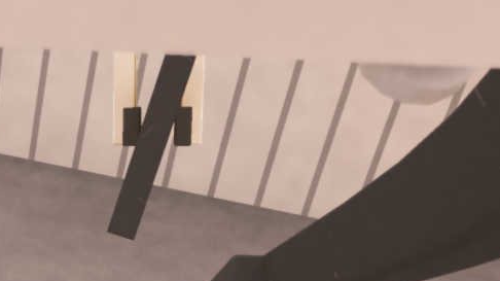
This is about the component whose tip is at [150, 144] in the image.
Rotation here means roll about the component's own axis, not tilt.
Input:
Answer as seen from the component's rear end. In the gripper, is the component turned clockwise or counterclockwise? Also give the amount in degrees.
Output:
Counterclockwise, 17.4°
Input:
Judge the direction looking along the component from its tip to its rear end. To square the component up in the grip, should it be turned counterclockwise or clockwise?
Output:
Counterclockwise
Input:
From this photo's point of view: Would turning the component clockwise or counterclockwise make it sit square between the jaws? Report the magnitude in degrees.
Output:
Counterclockwise, 17.4°
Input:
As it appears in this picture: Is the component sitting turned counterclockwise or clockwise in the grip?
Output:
Clockwise
